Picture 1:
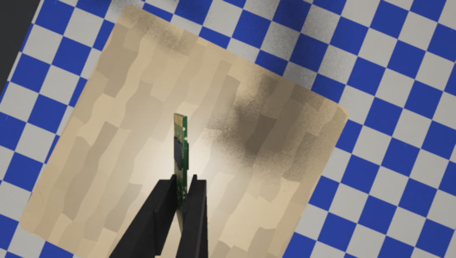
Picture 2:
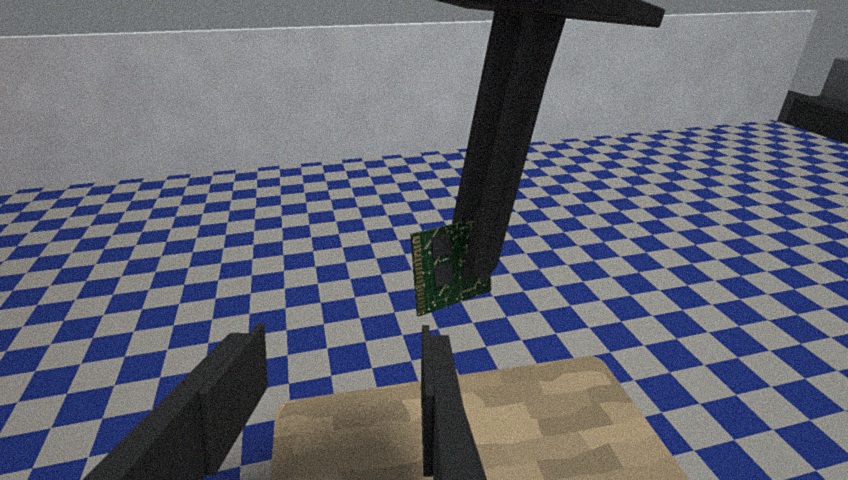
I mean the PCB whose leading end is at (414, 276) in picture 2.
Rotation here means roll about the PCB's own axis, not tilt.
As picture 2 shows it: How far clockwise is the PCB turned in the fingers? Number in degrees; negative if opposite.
-15
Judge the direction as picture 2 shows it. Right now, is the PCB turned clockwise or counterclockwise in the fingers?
Counterclockwise
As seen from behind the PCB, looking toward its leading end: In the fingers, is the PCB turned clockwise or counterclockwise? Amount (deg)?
Clockwise, 15°
